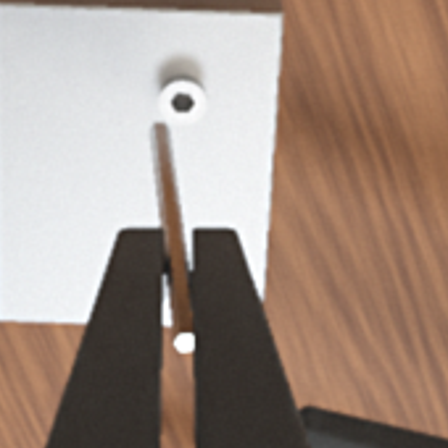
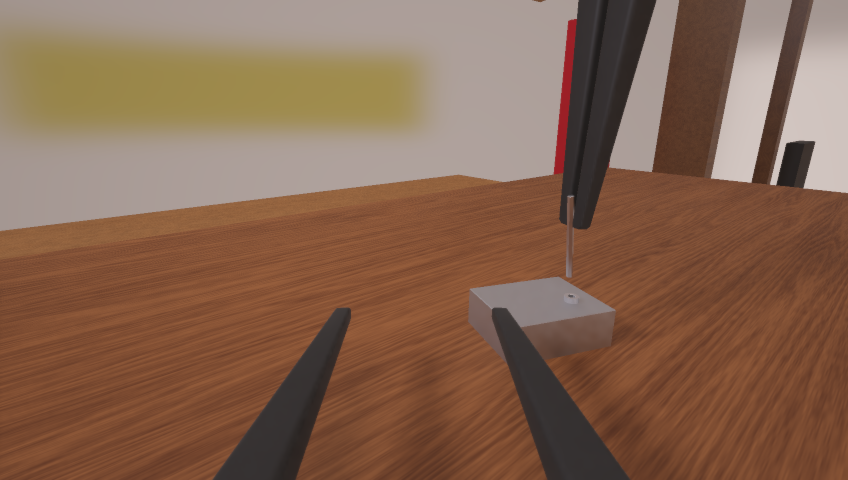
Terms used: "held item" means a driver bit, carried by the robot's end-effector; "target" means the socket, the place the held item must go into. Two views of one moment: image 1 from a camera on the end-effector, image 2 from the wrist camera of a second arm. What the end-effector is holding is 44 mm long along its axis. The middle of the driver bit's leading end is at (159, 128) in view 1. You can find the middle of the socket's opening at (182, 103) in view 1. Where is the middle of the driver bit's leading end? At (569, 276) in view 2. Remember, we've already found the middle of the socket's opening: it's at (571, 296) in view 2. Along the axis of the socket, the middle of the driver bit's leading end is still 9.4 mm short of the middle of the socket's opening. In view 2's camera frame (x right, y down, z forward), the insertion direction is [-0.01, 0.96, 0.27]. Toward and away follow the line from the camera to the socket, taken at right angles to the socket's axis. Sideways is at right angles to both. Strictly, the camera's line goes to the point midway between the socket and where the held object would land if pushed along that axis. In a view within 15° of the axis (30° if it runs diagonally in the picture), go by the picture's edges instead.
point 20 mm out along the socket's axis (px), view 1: (182, 162)
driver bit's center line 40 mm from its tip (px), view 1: (184, 319)
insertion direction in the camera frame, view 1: [0.00, -0.32, 0.95]
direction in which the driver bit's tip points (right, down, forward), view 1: [-0.09, -0.49, 0.87]
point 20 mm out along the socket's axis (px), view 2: (576, 258)
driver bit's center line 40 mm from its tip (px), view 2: (570, 203)
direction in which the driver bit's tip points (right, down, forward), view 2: [0.13, 0.90, 0.41]
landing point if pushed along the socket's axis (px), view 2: (567, 293)
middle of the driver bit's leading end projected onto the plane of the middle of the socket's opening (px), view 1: (160, 102)
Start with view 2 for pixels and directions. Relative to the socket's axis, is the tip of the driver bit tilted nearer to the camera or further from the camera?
further
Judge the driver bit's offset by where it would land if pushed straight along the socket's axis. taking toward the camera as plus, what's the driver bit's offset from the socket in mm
-2.7 mm
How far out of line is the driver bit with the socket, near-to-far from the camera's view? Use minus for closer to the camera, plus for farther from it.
+2.7 mm
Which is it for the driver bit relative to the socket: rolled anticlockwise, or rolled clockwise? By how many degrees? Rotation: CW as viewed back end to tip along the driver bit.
Can't tell exactly from this view: probably between 18° clockwise and 13° anticlockwise. A closer look or another angle would help.
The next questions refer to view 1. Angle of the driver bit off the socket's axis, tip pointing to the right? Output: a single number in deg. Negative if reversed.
-5
